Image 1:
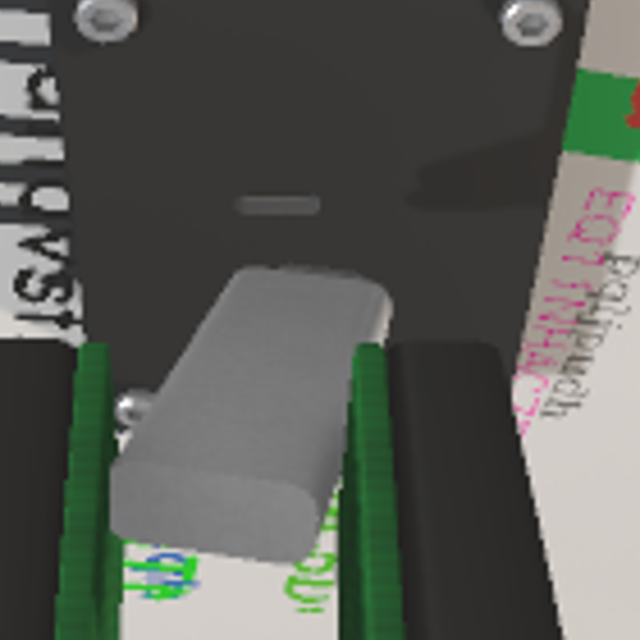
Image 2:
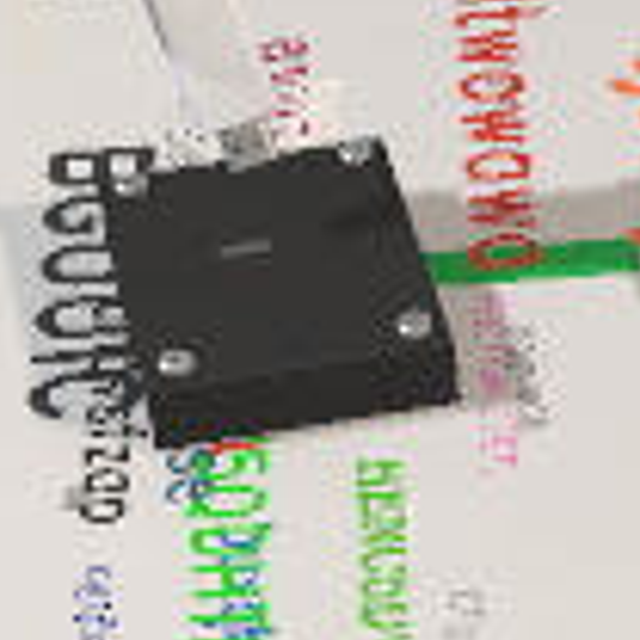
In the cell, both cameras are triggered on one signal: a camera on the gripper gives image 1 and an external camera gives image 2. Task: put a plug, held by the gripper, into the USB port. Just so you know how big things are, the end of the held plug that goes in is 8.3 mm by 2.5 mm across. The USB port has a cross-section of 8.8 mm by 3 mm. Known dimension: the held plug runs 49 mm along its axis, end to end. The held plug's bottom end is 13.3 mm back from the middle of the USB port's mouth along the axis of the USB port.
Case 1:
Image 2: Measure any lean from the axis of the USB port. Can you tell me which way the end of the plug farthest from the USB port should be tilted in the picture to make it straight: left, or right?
Right

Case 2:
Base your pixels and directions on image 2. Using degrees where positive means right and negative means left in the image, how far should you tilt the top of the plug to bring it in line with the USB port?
13°

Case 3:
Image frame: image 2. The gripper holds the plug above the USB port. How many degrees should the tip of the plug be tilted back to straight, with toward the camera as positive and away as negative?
-27°

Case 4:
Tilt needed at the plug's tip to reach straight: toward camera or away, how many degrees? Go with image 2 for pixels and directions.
Away, 27°

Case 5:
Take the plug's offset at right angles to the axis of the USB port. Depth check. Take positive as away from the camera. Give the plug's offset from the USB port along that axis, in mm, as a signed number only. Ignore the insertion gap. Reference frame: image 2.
+3

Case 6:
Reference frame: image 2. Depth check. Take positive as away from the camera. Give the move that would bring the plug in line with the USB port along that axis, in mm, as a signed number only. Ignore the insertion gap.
-3

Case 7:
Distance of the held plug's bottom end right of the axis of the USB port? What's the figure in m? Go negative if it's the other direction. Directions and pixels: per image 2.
0.004

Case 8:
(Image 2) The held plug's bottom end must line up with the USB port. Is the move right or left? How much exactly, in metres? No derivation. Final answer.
Left, 0.004 m

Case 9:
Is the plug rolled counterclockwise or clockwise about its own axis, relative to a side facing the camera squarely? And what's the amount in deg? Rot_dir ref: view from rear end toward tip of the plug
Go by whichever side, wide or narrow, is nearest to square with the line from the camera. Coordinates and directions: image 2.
Can't tell exactly from this view: probably between 35 degrees clockwise and 21 degrees counterclockwise. I'd look again from closer, or from another side.
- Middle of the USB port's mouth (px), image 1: (277, 204)
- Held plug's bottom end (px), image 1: (321, 279)
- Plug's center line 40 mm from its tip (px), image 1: (235, 457)
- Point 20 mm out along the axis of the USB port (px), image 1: (281, 353)
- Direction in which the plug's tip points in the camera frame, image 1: [0.22, -0.47, 0.86]
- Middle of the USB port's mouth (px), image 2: (245, 248)
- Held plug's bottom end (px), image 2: (255, 165)
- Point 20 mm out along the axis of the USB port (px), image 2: (229, 140)
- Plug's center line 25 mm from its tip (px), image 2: (199, 16)
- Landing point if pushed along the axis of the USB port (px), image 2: (265, 236)
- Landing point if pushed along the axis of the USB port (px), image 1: (316, 183)

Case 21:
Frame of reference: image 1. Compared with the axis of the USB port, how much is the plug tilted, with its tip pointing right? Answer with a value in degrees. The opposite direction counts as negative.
10

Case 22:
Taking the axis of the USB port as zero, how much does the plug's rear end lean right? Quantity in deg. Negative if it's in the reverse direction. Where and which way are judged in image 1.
-10
